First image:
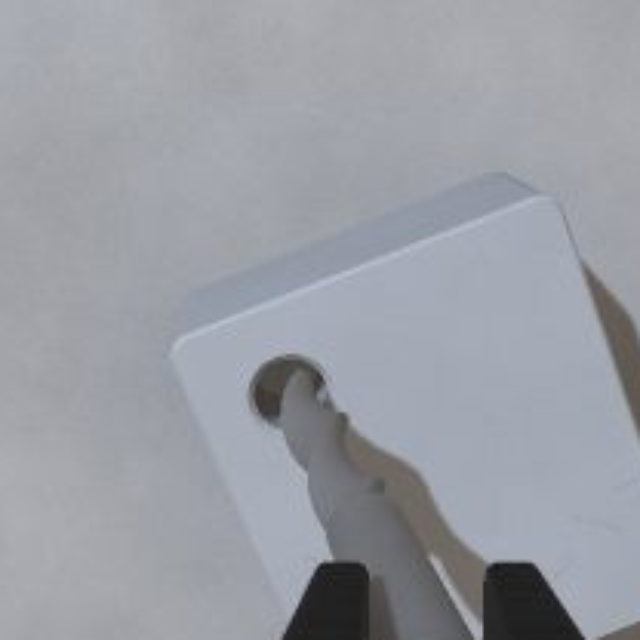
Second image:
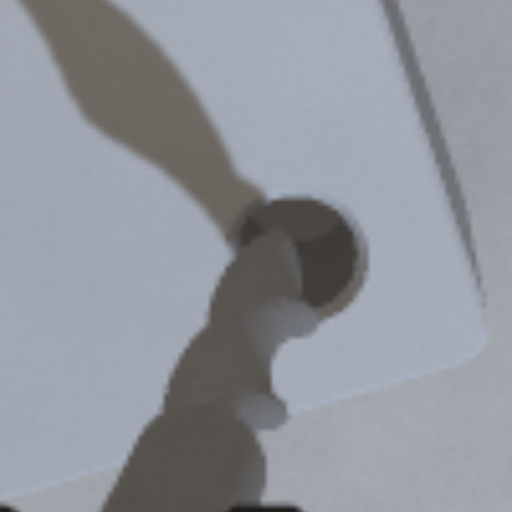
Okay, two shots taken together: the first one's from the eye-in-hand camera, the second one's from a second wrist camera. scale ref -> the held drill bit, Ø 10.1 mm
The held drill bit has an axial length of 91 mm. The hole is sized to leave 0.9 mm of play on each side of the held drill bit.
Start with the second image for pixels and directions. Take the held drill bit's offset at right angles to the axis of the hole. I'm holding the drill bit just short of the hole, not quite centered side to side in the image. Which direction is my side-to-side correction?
Rightward.

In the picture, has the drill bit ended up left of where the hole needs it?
Yes

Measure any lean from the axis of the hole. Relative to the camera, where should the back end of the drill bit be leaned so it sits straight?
Away from the camera

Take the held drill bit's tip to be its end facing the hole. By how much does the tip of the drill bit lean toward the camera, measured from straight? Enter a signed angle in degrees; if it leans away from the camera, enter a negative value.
-4°

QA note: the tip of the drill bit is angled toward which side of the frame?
Right

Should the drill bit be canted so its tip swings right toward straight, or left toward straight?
Left

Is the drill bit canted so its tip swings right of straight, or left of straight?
Right
